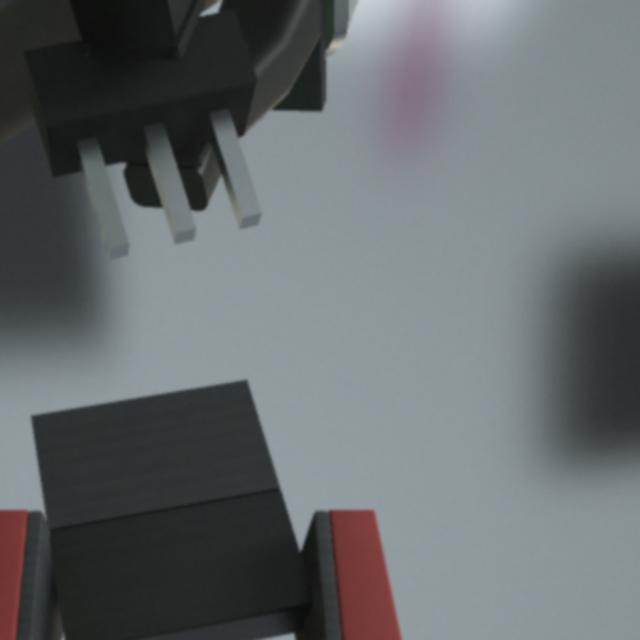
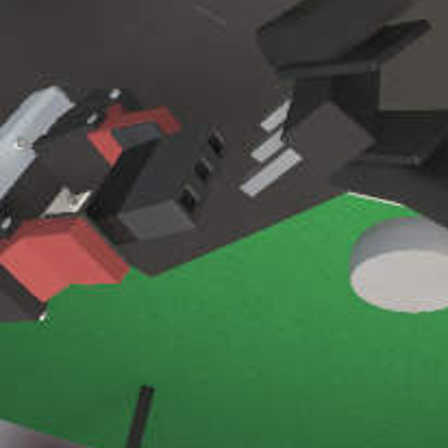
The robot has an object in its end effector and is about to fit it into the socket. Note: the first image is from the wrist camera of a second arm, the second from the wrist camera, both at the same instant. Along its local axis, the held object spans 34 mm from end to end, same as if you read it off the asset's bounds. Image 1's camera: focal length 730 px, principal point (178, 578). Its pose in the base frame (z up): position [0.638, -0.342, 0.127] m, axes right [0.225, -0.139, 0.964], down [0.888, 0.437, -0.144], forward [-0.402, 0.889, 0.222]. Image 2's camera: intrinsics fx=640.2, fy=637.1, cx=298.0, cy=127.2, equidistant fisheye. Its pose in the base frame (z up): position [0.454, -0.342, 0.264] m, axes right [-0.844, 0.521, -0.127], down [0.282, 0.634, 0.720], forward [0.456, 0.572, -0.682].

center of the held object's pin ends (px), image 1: (185, 236)
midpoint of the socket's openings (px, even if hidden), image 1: (141, 417)
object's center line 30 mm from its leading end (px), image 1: (136, 82)
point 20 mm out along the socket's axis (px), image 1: (121, 327)
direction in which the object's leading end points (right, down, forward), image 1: [0.29, 0.95, -0.09]
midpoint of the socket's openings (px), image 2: (204, 170)
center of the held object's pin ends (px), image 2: (257, 154)
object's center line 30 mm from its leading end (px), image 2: (344, 82)
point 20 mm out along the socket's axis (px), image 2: (260, 153)
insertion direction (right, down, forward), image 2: [-0.84, 0.27, 0.47]
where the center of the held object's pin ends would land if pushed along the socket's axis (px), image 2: (168, 180)
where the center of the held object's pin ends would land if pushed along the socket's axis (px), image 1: (223, 367)
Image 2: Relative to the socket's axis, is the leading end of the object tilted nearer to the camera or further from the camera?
further
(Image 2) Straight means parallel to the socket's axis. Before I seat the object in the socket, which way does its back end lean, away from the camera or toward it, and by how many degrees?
Toward the camera, by 6 degrees.
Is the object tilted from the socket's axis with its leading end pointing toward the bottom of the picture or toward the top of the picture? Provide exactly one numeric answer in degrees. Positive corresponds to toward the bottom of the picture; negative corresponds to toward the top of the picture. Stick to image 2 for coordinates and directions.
18
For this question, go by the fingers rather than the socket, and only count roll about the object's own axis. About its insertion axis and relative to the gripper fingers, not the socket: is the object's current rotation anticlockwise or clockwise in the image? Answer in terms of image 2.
anticlockwise
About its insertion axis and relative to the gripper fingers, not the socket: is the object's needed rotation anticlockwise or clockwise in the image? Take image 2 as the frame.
clockwise
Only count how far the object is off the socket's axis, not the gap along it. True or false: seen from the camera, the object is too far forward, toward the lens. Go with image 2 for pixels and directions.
True
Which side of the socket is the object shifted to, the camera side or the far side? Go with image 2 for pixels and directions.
The camera side, 16.4 mm.
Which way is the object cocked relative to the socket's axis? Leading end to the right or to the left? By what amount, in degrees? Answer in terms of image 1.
right, 3 deg
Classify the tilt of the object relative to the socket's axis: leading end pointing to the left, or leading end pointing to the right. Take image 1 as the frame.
right
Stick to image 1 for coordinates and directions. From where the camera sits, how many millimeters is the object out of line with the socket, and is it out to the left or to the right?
14.9 mm, to the right
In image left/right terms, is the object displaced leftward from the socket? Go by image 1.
No
